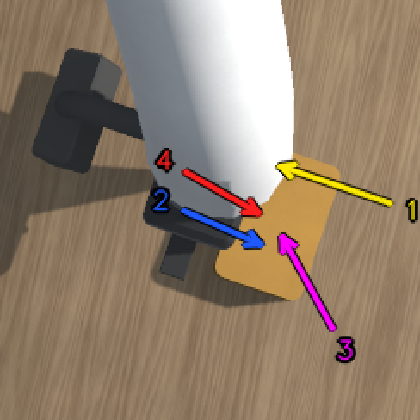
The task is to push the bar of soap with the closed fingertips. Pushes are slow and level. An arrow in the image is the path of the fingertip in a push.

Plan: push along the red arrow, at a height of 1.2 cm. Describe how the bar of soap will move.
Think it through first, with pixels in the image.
The push goes from [185, 171] to [258, 213].
In the image, it goes mostly right.
The center of mass is at [275, 222].
The push's line passes through the center of mass.
Pushing right, through the center of mass, slides it with almost no turn.
Answer: It slides along with almost no turn.
